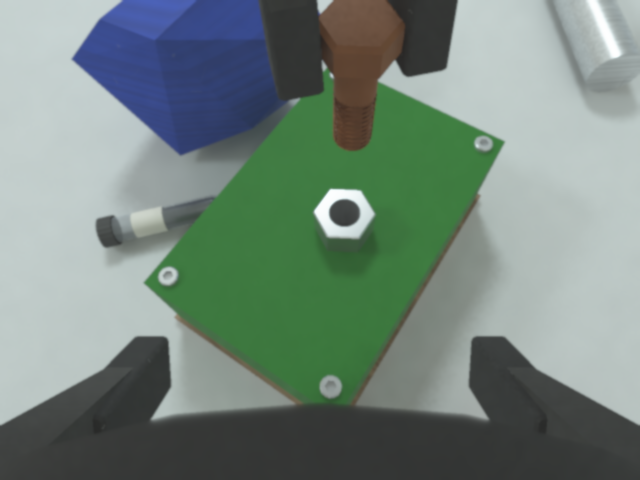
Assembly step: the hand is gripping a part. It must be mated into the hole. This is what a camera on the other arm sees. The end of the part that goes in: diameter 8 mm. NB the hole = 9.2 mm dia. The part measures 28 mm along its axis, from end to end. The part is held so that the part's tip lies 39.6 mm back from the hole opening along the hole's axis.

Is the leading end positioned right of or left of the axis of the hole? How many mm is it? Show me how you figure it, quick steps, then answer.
Leading end at [352, 136], hole at [344, 212]
Gap along the axis ≈ 39.6 mm
Pushed straight in, it lands at [347, 223]
Its miss has a component of 3.6 px right
Scale that way ≈ 3.55 px/mm
Offset = 3.6 / 3.55 = 1.0 mm
Answer: 1.0 mm right
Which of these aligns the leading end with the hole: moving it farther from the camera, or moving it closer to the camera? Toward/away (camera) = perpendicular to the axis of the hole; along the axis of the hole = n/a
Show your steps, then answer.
Leading end at [352, 136], hole at [344, 212]
Gap along the axis ≈ 39.6 mm
Pushed straight in, it lands at [347, 223]
Its miss has a component of 10.6 px closer to the camera
Scale that way ≈ 3.16 px/mm
Offset = 10.6 / 3.16 = 3.4 mm
Answer: farther
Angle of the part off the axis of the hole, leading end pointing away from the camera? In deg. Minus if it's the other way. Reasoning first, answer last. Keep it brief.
If it were straight, the part would be seen about 37° from end-on
It's seen about 38° from end-on
Its upper end leans 38 - 37 = 1° farther from the camera, so its leading end points closer to the camera
Answer: -1
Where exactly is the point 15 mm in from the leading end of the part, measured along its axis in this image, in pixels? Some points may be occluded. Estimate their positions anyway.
[355, 83]
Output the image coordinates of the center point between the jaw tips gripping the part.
[355, 65]
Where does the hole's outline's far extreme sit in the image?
[345, 198]
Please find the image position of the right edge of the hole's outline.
[360, 213]
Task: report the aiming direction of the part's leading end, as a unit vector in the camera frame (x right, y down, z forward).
[0.02, 0.43, 0.90]
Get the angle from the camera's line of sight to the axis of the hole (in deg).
28
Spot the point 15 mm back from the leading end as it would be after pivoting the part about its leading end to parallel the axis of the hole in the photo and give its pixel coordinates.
[354, 83]
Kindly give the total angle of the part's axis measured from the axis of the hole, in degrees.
1
